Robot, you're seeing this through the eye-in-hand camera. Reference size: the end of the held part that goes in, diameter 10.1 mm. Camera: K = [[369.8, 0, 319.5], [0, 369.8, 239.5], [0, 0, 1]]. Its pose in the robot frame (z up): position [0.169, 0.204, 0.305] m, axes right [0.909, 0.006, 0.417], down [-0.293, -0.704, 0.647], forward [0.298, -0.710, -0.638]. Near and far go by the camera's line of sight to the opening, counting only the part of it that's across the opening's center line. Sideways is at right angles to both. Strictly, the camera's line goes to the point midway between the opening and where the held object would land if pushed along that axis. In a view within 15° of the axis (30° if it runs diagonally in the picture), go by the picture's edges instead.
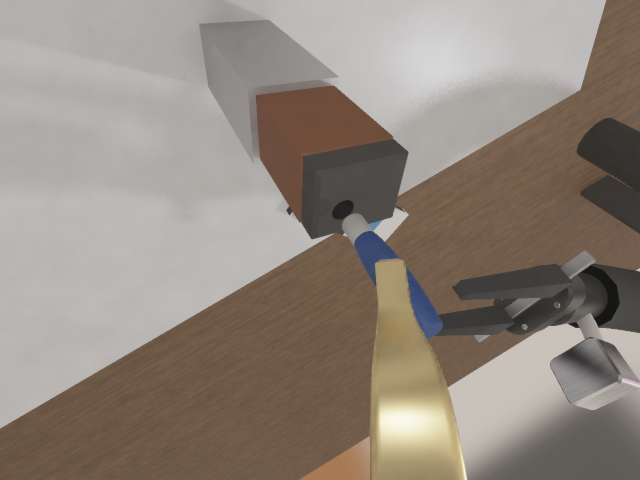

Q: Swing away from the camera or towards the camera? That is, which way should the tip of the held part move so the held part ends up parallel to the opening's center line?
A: Towards
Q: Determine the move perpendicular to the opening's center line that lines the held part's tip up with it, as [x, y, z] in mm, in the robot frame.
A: [0.0, 0.2, 0.0]
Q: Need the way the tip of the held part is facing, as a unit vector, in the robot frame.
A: [0.04, -0.03, -1.00]
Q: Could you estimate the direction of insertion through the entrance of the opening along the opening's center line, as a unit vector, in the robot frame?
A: [0.00, 0.00, -1.00]
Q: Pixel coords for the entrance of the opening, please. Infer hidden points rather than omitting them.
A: (343, 210)
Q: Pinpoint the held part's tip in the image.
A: (352, 222)
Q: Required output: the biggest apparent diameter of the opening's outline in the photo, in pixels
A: 24 px
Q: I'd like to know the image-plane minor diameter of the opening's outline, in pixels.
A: 16 px
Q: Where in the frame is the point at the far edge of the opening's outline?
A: (348, 216)
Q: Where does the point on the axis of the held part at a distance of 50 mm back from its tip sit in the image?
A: (416, 312)
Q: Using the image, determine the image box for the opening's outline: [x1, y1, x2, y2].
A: [332, 200, 353, 220]
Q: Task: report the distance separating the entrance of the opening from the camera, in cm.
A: 16.4 cm
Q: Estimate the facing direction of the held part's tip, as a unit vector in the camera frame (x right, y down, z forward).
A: [-0.38, -0.64, 0.67]
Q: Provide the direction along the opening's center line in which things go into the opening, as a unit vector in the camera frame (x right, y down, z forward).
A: [-0.42, -0.65, 0.64]
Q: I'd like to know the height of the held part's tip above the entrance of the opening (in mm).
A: 8.2 mm
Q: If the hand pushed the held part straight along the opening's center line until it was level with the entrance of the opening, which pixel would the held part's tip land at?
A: (343, 210)
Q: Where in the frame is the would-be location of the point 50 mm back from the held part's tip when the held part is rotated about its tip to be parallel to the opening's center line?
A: (421, 312)
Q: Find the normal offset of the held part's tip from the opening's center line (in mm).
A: 0.2 mm
